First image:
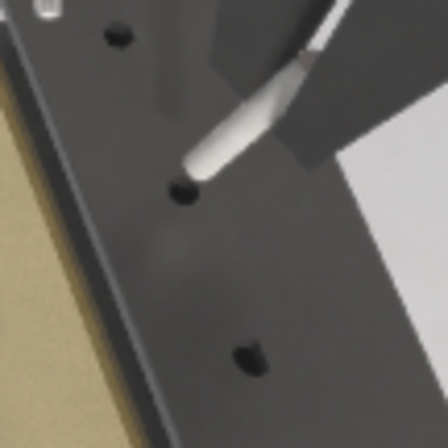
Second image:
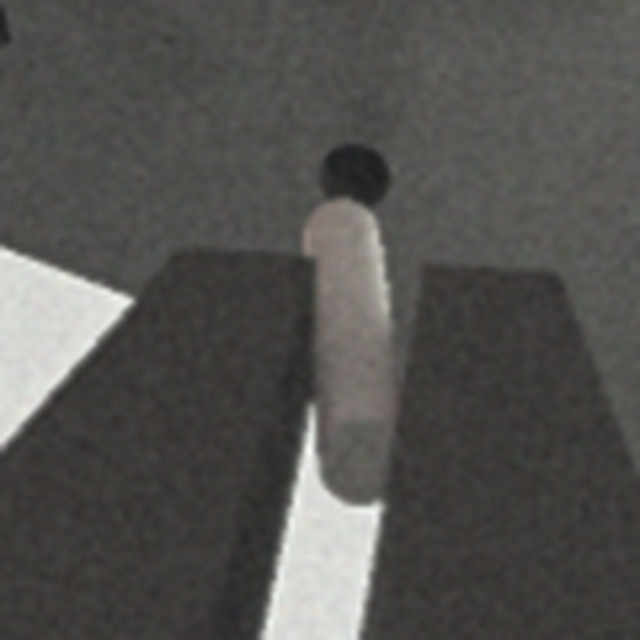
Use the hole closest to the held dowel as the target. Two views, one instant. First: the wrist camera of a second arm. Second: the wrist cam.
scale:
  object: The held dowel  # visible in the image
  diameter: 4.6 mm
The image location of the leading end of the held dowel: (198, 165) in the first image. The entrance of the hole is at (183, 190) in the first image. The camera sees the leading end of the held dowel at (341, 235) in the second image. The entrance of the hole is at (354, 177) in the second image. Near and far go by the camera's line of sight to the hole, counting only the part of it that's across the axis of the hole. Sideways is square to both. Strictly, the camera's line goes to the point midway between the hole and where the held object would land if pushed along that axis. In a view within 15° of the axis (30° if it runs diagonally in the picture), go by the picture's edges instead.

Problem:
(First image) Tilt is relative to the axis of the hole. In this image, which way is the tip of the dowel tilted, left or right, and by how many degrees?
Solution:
Left, 11 degrees

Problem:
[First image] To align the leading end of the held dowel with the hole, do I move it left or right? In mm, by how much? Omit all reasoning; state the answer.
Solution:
left, 0.1 mm
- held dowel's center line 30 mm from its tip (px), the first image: (302, 74)
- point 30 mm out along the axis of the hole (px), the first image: (239, 95)
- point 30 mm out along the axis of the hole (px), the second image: (294, 425)
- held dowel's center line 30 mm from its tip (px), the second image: (360, 434)
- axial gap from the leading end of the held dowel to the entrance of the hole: 8.3 mm
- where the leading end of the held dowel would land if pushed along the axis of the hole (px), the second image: (355, 176)
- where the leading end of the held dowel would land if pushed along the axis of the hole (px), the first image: (184, 190)
